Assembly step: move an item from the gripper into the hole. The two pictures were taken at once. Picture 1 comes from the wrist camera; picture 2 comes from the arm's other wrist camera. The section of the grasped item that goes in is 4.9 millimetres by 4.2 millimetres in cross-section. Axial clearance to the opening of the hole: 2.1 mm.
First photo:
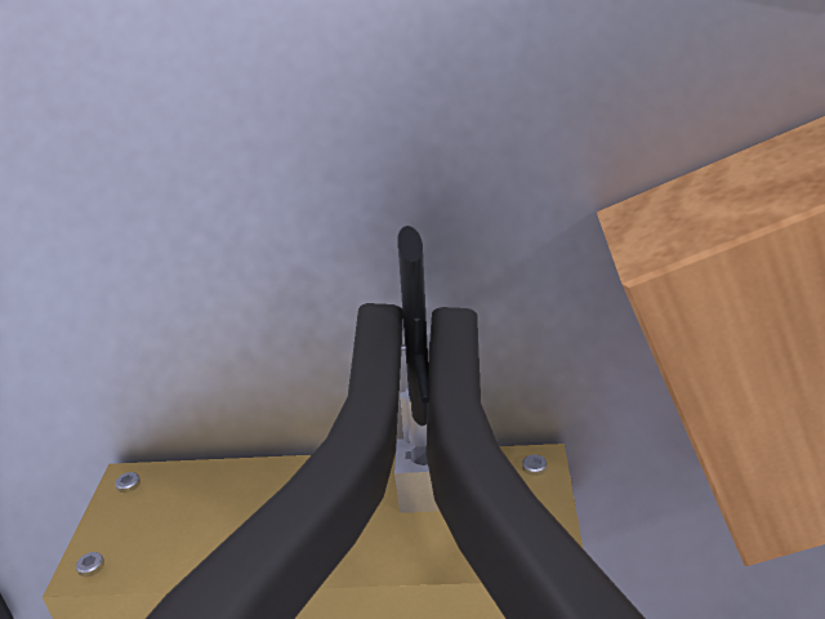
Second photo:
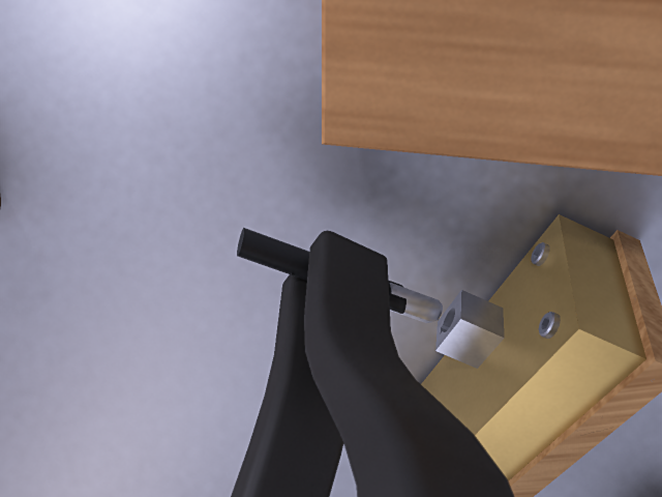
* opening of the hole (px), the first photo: (424, 454)
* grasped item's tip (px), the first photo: (421, 438)
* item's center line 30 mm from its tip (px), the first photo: (413, 292)
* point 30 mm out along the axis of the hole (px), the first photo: (406, 290)
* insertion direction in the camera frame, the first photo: [0.09, 0.84, 0.53]
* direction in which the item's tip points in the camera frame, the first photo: [0.05, 0.75, 0.66]
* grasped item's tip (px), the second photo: (437, 311)
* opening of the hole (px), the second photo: (448, 320)
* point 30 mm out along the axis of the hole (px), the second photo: (296, 253)
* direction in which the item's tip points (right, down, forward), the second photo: [0.91, 0.33, 0.26]
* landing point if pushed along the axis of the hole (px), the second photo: (448, 316)
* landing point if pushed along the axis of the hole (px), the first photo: (422, 449)
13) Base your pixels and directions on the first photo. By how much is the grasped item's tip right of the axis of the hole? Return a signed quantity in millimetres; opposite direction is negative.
-0.2
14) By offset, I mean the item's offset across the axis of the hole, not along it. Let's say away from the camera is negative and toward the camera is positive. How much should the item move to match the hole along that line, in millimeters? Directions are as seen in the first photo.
+1.3 mm
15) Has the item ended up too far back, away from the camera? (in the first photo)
Yes
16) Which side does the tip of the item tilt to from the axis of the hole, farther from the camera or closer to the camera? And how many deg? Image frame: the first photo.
farther, 9.3°
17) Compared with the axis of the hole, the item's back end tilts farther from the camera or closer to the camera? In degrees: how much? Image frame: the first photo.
closer, 9.3°
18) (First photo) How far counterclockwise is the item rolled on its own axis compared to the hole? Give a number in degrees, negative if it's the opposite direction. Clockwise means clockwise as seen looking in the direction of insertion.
+8.0
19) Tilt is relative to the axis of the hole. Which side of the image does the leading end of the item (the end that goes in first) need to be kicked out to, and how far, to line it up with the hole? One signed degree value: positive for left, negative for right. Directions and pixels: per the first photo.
-1.9°
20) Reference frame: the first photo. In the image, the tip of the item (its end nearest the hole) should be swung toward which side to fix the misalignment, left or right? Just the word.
right
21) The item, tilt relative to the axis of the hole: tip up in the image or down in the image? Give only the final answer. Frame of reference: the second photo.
up
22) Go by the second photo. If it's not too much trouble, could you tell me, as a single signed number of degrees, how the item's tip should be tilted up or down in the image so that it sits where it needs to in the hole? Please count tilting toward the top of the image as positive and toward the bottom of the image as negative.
-3.6°
